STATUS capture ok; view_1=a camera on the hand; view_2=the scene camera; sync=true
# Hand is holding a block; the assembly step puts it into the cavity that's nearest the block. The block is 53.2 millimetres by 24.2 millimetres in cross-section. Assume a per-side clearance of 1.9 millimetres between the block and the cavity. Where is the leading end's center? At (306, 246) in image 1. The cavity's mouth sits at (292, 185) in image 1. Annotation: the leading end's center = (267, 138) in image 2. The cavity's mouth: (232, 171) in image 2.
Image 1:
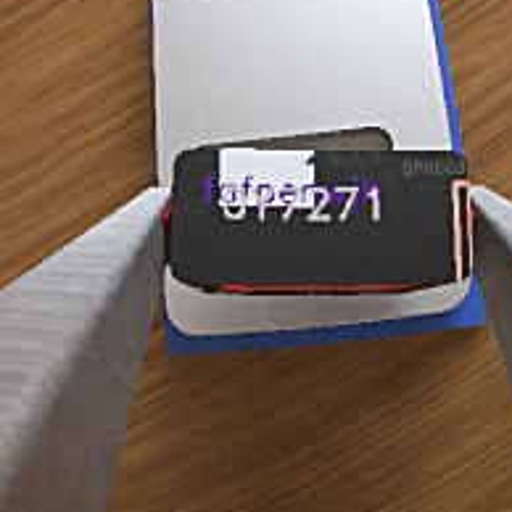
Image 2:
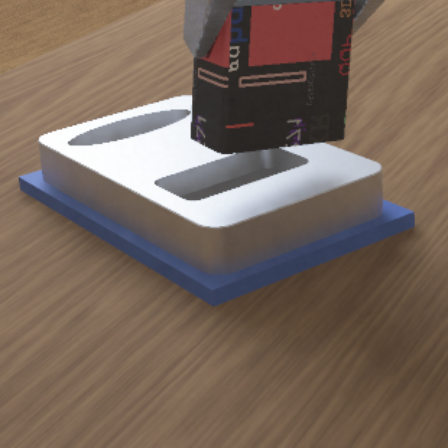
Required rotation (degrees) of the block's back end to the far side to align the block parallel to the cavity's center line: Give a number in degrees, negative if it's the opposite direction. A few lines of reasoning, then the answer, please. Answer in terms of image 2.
Leading end at (267, 138)
30 mm back along its center line: (272, 57)
If it were straight, that would be at (263, 59)
The difference has a component of 1.9 px to the far side
At about 0.8 px/mm, that's 1.9 / 0.8 = 2.4 mm
Its back end leans asin(2.4 / 30) = 5° that way, so its leading end points to the near side
Answer: -5
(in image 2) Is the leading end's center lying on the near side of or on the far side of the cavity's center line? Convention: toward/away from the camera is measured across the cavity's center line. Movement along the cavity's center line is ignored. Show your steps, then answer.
Leading end at (267, 138), cavity at (232, 171)
Gap along the axis ≈ 17.2 mm
Pushed straight in, it lands at (270, 182)
Its miss has a component of 13.0 px to the near side
Scale that way ≈ 1.01 px/mm
Offset = 13.0 / 1.01 = 12.9 mm
Answer: near side
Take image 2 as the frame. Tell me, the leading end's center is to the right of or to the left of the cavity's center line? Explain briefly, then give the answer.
Leading end at (267, 138), cavity at (232, 171)
Gap along the axis ≈ 17.2 mm
Pushed straight in, it lands at (270, 182)
Its miss has a component of 37.4 px right
Scale that way ≈ 2.71 px/mm
Offset = 37.4 / 2.71 = 13.8 mm
Answer: right
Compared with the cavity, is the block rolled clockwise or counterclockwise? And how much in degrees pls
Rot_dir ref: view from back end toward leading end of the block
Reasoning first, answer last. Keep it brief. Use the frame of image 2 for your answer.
Across its leading end, its midline runs from (204, 146) to (327, 131)
Matched to the cavity, that would run from (208, 147) to (323, 129)
So it's rolled about 5° clockwise
Answer: clockwise, 5 deg
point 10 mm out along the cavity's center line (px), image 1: (288, 179)
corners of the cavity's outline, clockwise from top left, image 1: (186, 146), (390, 124), (403, 224), (192, 245)
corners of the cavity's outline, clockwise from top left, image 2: (148, 181), (268, 143), (314, 161), (191, 203)
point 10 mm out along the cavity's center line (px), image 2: (230, 146)
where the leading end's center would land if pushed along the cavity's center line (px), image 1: (311, 251)
